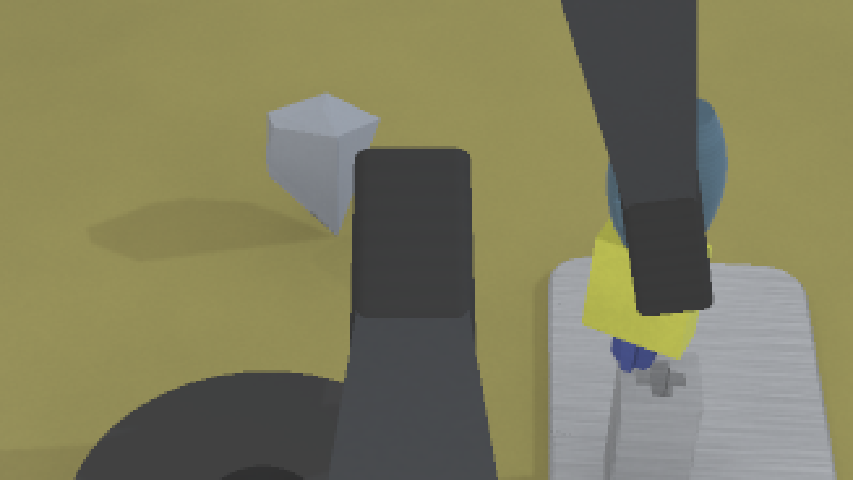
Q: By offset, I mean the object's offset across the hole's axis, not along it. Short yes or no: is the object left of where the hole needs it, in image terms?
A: Yes
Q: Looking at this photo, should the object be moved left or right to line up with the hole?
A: It should be moved right.
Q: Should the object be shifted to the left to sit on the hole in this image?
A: No
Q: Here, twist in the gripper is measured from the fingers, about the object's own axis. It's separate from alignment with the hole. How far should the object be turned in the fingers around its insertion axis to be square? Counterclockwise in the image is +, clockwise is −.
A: 24°
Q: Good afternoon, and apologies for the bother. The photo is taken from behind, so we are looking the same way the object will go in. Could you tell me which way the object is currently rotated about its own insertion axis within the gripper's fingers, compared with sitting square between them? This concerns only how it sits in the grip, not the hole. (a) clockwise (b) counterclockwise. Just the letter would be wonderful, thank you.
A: a
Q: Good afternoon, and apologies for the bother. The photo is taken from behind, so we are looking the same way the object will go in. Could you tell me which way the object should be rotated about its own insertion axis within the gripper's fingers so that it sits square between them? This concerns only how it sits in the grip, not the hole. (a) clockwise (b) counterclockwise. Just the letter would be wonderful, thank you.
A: b
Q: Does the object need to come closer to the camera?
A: Yes.
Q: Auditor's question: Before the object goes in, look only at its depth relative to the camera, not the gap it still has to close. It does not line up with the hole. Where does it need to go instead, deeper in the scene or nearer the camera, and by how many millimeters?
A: Nearer the camera, 1.3 mm
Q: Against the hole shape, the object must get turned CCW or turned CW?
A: CCW
